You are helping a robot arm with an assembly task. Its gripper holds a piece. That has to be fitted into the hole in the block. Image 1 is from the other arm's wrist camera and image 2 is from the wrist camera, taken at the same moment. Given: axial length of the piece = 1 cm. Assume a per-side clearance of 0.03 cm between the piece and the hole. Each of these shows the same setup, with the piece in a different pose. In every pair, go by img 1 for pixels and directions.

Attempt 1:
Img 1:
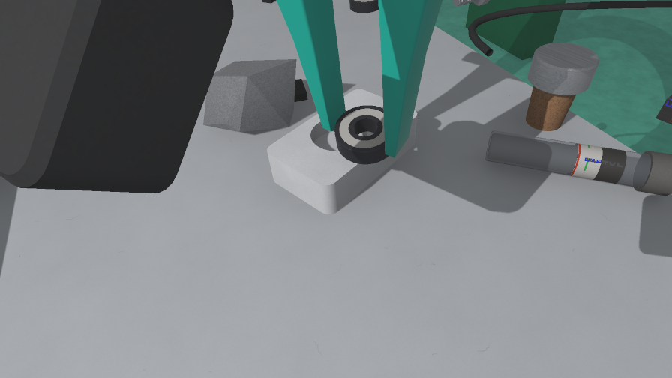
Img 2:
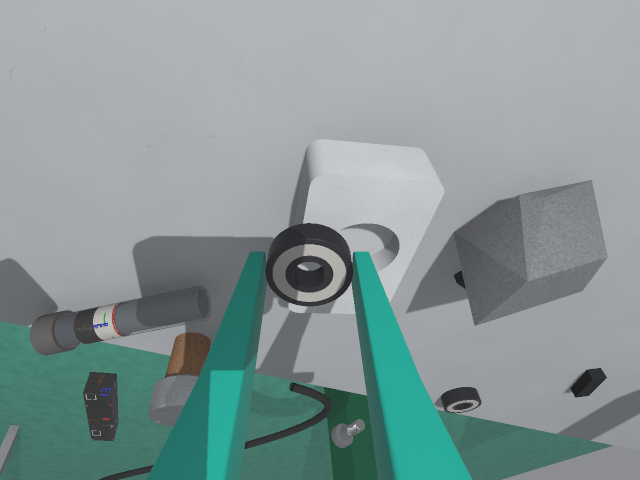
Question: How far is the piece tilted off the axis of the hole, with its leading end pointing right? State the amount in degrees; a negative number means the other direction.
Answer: +3

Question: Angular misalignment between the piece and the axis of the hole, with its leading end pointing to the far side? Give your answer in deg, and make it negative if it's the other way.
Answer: +12

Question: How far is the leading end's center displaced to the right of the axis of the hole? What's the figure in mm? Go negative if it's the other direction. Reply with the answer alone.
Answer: +14.6

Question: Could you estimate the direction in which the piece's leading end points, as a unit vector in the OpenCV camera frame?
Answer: [0.11, 0.55, 0.83]

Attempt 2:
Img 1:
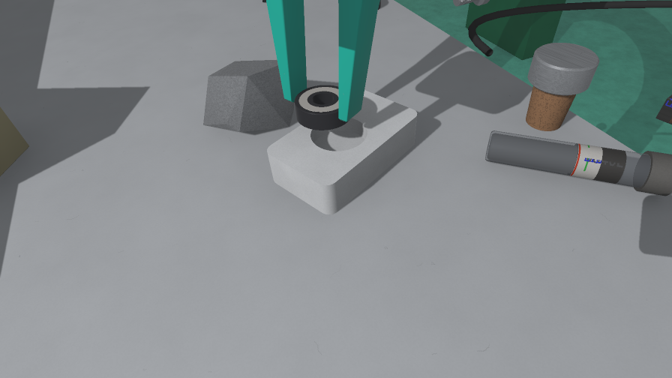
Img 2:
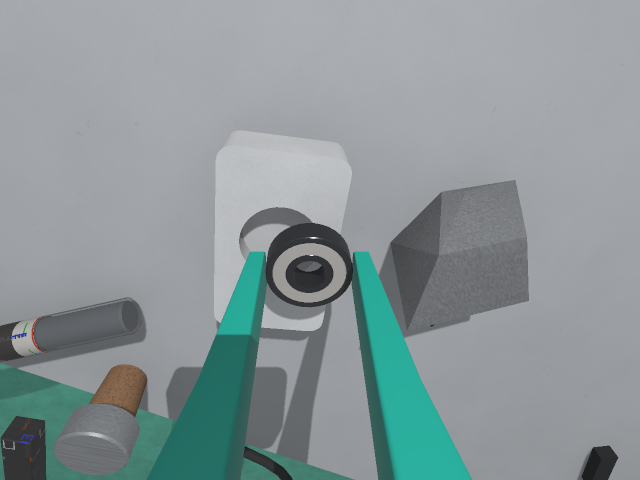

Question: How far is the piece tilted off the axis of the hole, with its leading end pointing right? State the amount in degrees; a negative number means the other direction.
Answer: -1

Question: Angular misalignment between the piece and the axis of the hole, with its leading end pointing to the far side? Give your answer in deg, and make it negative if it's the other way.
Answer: -2

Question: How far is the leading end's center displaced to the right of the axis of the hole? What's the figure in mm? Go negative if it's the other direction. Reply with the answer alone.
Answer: -7.2

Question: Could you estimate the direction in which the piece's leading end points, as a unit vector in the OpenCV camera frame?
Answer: [0.04, 0.73, 0.68]

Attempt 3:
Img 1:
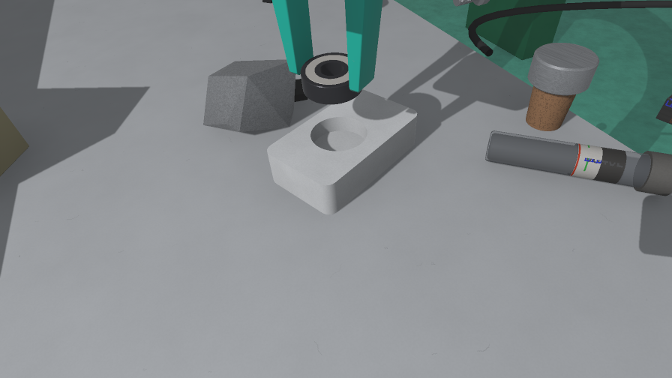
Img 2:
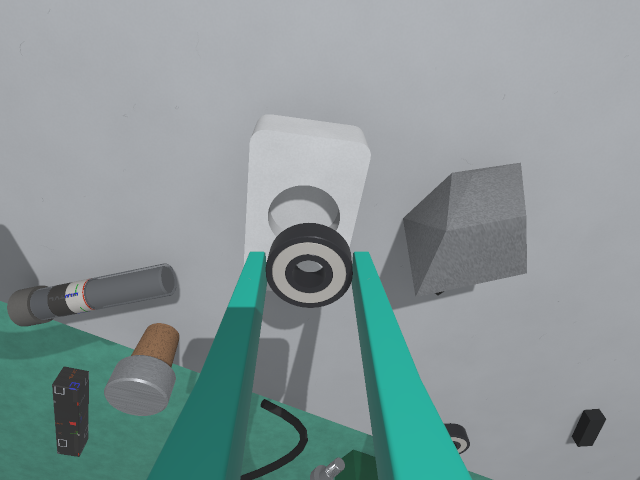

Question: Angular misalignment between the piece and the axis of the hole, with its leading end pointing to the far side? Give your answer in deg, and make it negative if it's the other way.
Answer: +5

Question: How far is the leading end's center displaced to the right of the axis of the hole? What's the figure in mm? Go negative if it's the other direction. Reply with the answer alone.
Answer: -1.3

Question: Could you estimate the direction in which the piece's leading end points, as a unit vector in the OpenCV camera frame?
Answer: [0.06, 0.66, 0.75]

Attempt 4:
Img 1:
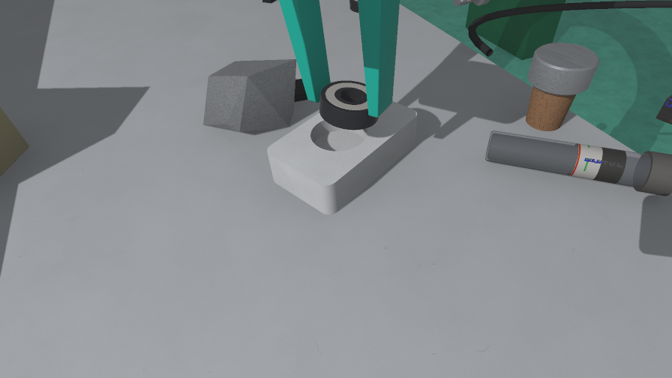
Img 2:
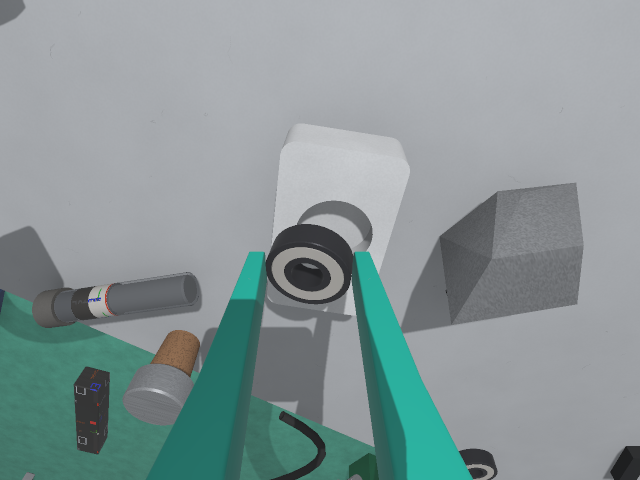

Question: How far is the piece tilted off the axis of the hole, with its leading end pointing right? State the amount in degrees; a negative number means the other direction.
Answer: -9

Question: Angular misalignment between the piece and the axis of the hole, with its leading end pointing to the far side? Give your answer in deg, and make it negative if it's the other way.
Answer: -1

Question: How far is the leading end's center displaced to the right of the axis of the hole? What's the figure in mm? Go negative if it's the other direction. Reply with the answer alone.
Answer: +6.1

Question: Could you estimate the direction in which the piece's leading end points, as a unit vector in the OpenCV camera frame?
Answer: [-0.09, 0.72, 0.69]

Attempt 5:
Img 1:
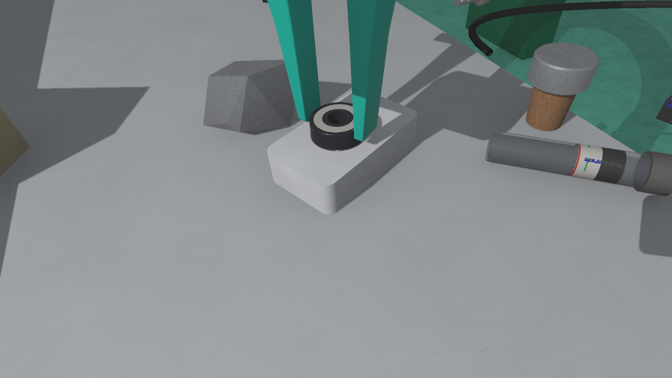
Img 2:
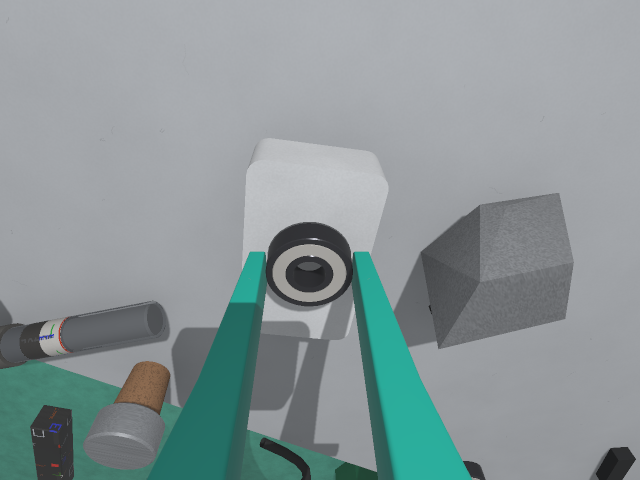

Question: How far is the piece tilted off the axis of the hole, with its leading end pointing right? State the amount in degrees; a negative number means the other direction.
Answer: 0

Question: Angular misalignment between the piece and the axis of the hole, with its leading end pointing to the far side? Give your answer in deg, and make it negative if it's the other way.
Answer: 0

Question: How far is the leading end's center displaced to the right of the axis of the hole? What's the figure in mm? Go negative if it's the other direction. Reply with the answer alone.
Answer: 0.0

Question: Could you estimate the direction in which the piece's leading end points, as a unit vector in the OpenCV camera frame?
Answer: [0.06, 0.71, 0.70]
